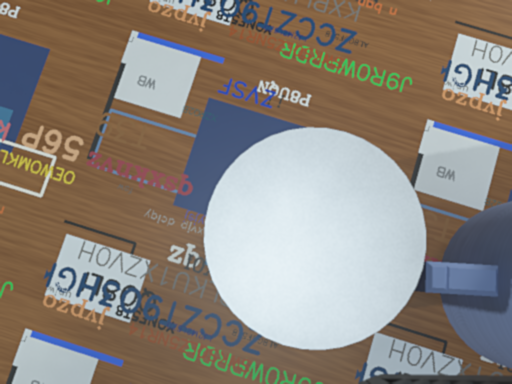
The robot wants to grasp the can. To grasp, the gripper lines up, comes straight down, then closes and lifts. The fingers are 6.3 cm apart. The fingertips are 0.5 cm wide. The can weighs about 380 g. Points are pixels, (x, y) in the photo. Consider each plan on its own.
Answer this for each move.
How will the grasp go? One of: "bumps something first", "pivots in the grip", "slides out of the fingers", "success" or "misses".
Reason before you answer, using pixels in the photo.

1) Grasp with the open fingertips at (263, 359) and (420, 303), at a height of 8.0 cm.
Way in: clear.
The fingers overlap it by 3.0 cm from their tips.
They meet a corner or a slope.
That's too steep for friction to hold.
Answer: slides out of the fingers

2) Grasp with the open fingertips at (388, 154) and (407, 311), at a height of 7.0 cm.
Way in: clear.
The fingers overlap it by 4.0 cm from their tips.
They meet a corner or a slope.
That's too steep for friction to hold.
Answer: slides out of the fingers
